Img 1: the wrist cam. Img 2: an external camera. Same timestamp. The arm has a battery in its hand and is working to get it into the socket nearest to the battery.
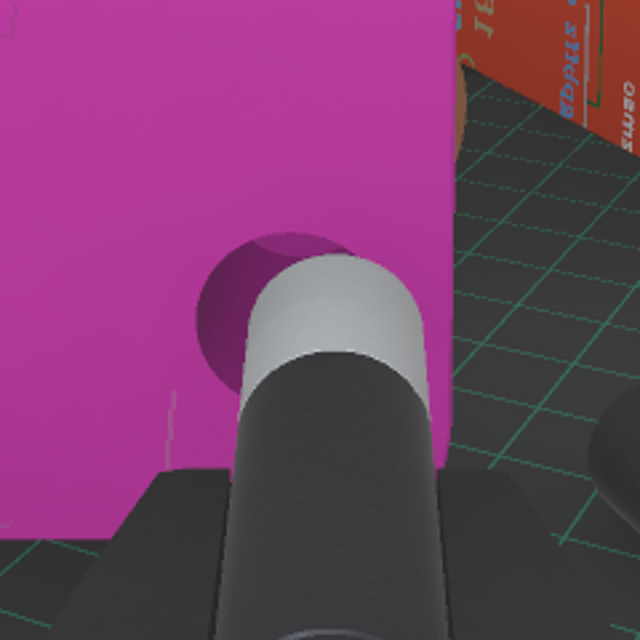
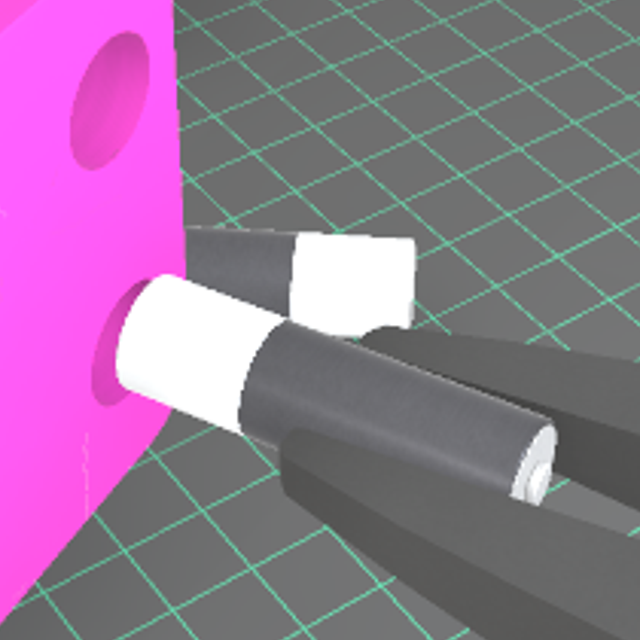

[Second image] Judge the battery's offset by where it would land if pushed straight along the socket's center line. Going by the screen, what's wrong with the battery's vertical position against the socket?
It's high
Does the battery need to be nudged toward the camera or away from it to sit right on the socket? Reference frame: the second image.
Toward it
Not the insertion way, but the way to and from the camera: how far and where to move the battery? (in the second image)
3.1 mm closer to the camera
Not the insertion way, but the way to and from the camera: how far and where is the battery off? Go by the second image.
3.1 mm too far from the camera
